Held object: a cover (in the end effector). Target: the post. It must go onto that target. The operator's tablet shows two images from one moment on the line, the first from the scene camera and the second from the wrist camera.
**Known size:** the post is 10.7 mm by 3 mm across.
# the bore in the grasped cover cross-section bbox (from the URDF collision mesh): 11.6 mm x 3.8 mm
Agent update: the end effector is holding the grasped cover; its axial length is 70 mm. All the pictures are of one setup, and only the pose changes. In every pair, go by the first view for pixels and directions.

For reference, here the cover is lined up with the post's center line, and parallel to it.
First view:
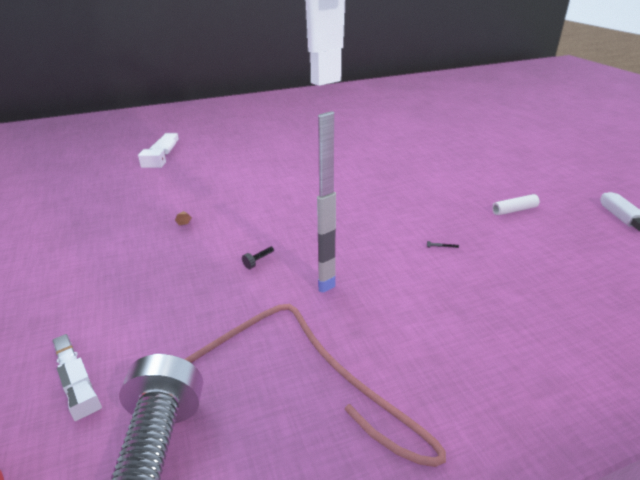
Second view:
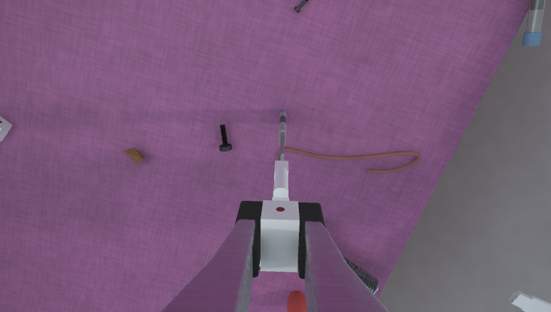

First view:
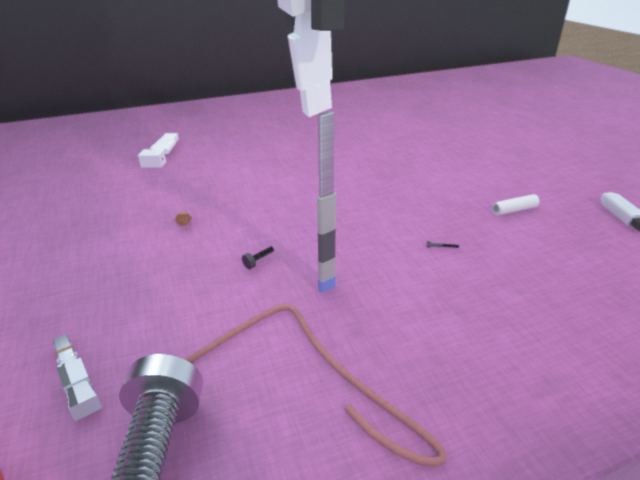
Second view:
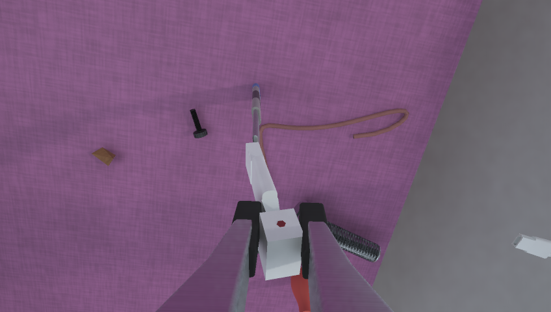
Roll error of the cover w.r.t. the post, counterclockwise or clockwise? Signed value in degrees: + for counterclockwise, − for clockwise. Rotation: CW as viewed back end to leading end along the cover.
-7
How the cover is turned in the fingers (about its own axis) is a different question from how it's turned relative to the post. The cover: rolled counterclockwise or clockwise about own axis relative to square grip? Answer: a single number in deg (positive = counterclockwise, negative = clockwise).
-2
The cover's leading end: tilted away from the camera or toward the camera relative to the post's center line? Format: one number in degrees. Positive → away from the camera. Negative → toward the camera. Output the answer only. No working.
+15
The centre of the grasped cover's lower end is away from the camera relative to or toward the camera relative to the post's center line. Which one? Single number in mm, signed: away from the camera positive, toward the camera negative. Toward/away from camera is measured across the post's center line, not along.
-0.3
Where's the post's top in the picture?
[326, 113]
